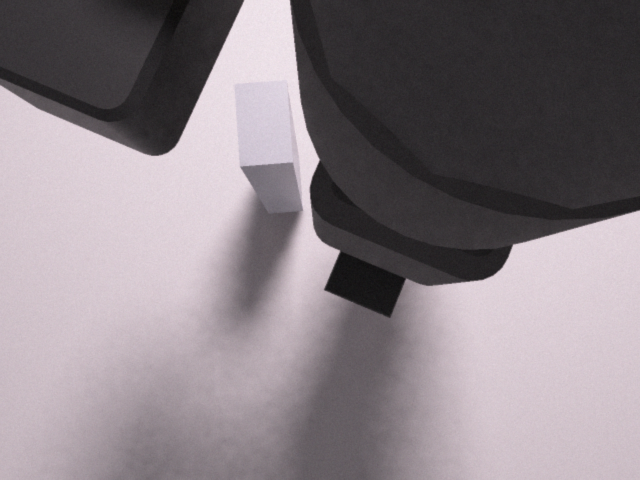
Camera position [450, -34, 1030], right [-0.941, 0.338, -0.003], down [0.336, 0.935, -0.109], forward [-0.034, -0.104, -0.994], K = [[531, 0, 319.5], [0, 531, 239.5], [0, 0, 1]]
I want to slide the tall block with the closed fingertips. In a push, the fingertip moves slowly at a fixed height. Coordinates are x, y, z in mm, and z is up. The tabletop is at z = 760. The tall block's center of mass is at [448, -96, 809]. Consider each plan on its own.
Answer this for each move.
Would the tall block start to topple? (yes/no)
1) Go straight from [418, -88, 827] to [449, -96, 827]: yes
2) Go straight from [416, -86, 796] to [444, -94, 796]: yes
